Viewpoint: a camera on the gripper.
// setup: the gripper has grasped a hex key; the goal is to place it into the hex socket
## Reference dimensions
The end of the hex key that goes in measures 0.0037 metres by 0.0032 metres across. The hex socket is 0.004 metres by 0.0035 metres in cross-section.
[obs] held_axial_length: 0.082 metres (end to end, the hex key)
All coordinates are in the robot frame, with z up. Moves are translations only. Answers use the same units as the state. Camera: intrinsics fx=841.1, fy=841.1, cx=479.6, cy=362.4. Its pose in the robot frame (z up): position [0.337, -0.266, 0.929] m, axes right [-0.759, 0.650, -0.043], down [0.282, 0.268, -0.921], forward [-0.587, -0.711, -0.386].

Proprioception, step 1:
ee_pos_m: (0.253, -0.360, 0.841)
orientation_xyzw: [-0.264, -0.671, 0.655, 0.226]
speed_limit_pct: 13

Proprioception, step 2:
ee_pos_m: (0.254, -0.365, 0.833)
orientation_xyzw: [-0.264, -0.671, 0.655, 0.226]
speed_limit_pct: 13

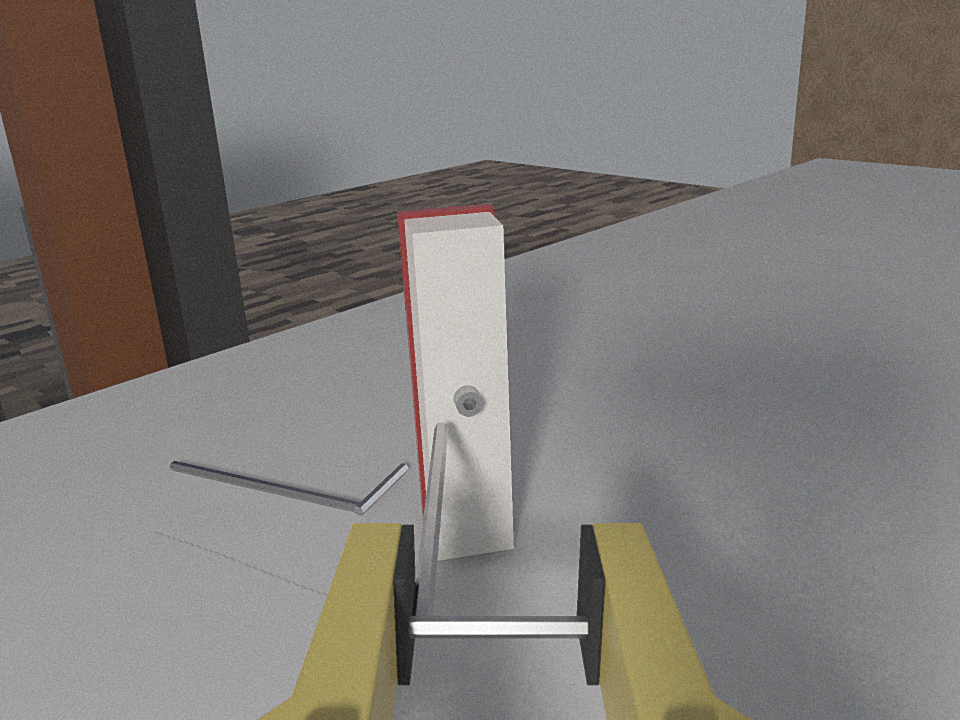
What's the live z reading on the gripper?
0.833
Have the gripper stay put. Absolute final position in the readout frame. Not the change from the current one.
(0.254, -0.365, 0.833)
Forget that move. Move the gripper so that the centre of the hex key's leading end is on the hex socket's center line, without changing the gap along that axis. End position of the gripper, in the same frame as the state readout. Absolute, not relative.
(0.246, -0.361, 0.836)
